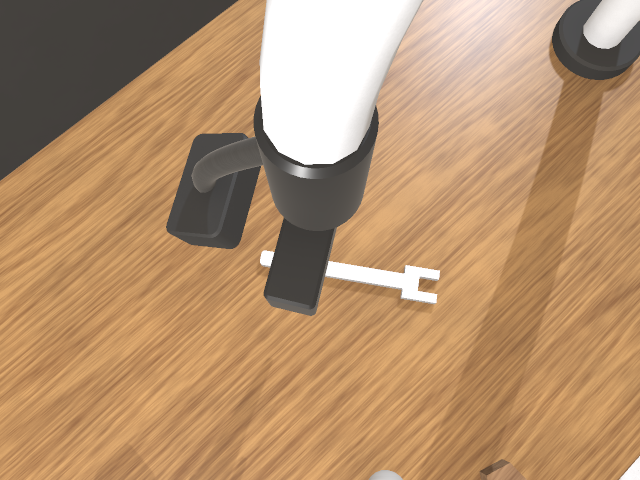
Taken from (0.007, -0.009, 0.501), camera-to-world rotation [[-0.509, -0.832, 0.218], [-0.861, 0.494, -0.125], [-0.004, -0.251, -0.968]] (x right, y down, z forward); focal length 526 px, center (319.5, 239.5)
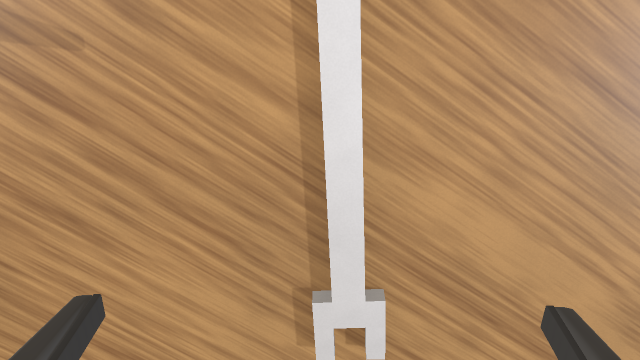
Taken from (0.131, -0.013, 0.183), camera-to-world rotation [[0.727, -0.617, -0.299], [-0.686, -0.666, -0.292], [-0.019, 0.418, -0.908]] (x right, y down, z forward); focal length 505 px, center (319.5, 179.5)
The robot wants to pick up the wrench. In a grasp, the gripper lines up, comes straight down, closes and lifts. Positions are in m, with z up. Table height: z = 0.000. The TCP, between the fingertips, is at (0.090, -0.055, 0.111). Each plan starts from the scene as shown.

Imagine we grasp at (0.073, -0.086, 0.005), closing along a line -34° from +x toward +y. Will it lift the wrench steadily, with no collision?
Yes

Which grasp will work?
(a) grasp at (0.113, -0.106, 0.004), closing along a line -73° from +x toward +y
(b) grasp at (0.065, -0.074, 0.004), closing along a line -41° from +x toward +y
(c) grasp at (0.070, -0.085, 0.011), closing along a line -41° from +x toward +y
(b)

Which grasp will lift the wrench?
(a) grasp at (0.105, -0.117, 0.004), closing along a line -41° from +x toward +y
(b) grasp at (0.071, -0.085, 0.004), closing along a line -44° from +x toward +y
(b)
